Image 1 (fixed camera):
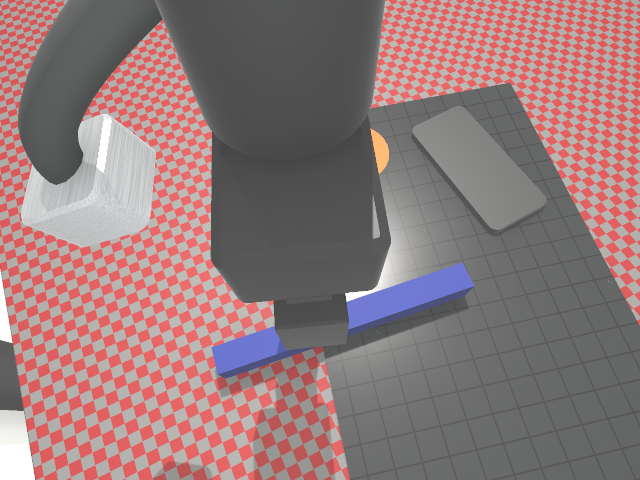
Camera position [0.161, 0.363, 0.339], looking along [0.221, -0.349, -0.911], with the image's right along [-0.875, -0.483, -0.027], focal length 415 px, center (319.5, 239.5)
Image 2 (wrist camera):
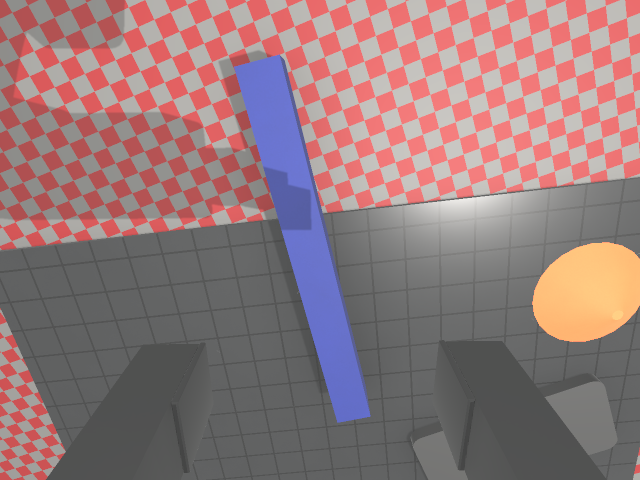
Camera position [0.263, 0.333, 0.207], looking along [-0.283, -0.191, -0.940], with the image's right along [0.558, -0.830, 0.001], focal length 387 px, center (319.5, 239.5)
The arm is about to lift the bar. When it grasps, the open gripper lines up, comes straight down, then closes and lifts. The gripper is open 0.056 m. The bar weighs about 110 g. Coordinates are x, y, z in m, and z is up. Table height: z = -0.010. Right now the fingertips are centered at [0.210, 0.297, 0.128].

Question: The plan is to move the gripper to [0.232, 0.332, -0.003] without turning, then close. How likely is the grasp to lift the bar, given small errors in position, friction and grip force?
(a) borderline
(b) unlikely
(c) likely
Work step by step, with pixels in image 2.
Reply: Open fingertips: [237, 151] and [342, 150]
Their height above the table: 0.007 m
Way in: clear.
The fingers overlap it by 0.020 m from their tips.
Width at the pads: 0.024 m
Once gripped, the pads press on it about 5° from head-on.
Weight: about 110 g
Center of mass: [313, 260], 0.063 m horizontally from the middle of where it's gripped
The pads can hold that.
Answer: c

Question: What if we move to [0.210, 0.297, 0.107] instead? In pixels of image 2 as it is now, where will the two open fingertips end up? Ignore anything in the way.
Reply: [228, 327] and [415, 325]

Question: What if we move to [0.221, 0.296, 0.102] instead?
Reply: [251, 292] and [435, 290]

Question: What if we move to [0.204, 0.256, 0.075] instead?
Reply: [327, 343] and [467, 341]

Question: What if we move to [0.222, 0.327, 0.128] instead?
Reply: [119, 276] and [367, 273]

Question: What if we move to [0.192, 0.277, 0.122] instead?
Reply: [247, 433] and [442, 432]

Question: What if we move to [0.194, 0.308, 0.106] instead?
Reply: [172, 343] and [353, 341]
